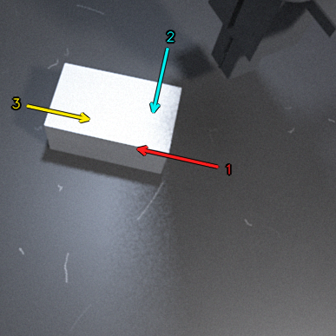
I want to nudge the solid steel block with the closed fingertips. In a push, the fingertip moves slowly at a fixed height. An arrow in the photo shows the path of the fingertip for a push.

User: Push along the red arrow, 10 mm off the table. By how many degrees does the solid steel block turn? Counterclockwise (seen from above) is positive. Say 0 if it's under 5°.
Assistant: -15
